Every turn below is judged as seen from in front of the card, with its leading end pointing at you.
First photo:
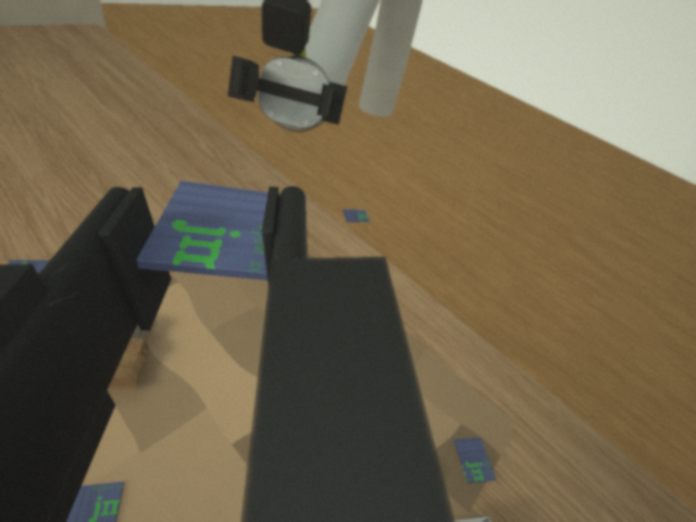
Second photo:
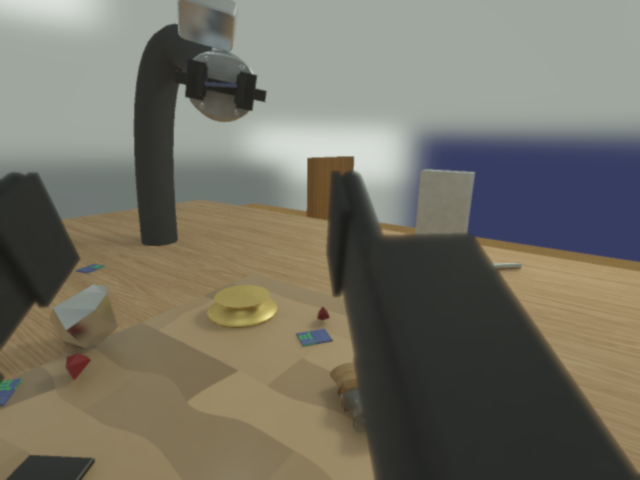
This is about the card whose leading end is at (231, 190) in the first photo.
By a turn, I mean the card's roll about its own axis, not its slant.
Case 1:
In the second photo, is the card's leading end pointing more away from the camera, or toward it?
Toward
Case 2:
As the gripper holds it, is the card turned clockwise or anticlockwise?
Anticlockwise
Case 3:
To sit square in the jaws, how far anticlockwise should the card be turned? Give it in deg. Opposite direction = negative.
-9.3
